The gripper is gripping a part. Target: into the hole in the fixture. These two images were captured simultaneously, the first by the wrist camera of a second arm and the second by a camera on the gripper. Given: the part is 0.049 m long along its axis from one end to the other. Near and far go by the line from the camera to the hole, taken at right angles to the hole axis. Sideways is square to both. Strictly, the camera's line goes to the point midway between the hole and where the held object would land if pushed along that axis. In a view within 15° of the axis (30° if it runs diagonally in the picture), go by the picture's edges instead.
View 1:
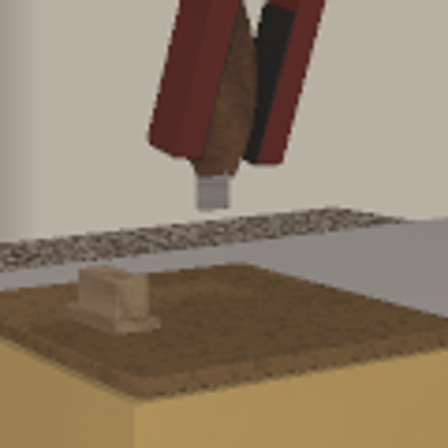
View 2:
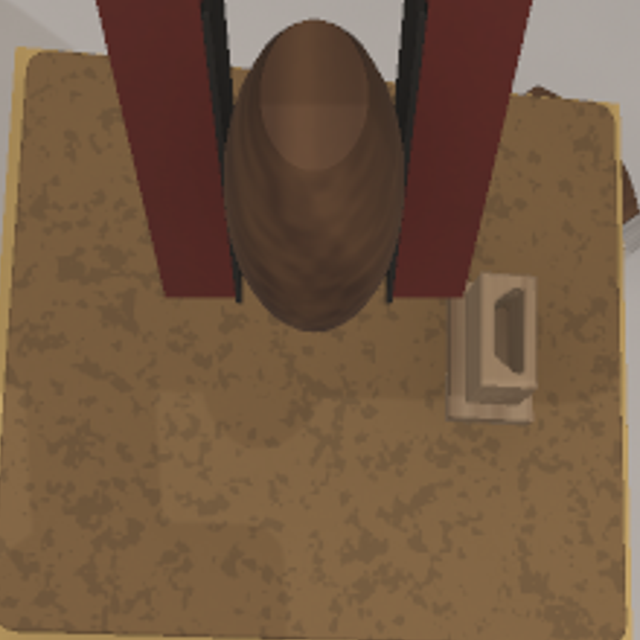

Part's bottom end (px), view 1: (215, 209)
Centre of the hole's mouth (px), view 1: (112, 272)
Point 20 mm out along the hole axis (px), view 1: (112, 175)
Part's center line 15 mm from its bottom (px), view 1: (215, 139)
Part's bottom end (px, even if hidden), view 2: (314, 280)
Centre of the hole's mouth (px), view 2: (510, 328)
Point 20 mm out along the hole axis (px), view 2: (568, 260)
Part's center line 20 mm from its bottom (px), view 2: (314, 228)
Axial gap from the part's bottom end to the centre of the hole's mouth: 11.1 mm
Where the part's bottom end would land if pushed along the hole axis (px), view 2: (303, 317)
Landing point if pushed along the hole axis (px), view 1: (215, 260)
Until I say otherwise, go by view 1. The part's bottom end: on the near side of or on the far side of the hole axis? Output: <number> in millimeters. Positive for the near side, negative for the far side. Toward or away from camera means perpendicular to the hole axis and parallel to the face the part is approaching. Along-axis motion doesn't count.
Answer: -15.0
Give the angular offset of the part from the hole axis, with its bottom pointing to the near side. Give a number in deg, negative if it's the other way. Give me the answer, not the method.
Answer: +12
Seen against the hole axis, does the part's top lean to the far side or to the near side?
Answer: Far side
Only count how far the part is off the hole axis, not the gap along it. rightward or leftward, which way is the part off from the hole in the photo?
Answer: rightward
